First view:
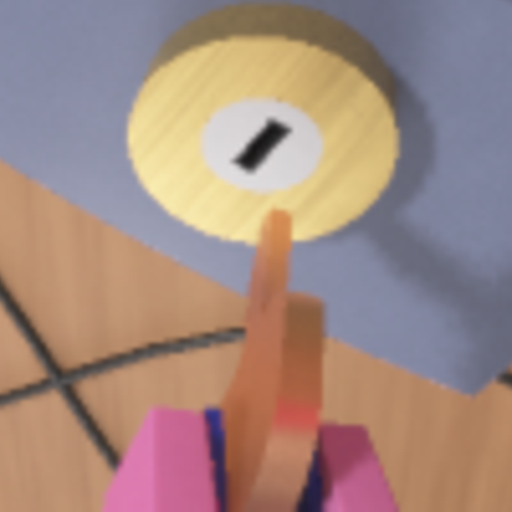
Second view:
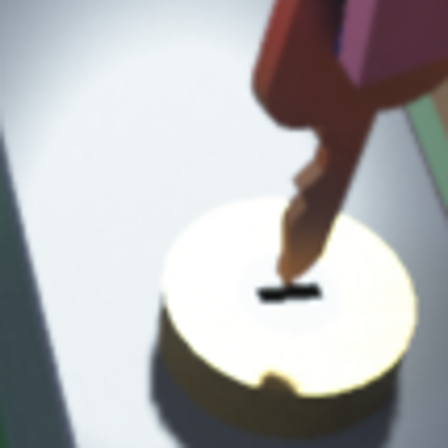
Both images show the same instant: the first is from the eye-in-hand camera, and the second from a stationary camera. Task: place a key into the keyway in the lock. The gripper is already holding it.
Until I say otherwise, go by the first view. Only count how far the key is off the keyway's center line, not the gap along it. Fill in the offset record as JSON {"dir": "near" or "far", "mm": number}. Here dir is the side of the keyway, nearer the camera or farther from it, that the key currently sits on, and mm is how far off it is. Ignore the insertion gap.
{"dir": "far", "mm": 5}

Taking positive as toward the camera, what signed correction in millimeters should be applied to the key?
+5 mm

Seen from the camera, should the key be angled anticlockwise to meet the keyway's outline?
No

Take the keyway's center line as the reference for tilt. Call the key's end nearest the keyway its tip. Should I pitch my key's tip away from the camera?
No.

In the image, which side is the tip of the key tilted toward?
Left

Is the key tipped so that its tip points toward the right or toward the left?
Its tip points toward the left.

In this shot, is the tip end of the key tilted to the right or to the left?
It's tilted to the left.

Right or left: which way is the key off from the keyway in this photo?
It's off to the right.

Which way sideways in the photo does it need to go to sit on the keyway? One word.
left

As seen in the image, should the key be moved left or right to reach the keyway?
Left
